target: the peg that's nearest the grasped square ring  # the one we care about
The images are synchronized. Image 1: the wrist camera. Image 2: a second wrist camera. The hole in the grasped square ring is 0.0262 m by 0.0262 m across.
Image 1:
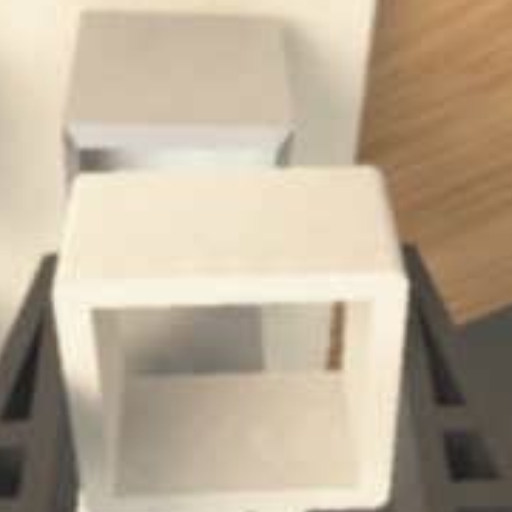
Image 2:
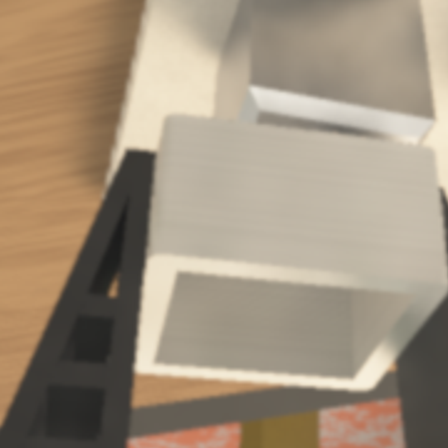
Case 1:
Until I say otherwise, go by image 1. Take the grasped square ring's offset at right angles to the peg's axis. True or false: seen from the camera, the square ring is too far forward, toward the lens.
False

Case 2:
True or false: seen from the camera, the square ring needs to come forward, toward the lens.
True

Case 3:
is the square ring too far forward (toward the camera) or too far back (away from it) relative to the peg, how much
too far back, 3 mm

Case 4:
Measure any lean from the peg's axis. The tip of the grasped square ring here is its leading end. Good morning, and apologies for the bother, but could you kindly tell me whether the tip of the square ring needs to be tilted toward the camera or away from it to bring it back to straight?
Toward

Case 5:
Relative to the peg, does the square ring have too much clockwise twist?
No.

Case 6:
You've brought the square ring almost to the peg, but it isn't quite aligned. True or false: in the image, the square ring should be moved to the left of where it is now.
True

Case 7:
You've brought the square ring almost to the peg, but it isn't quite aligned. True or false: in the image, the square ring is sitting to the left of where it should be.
False

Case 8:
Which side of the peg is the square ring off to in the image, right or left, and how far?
Right, 6 mm
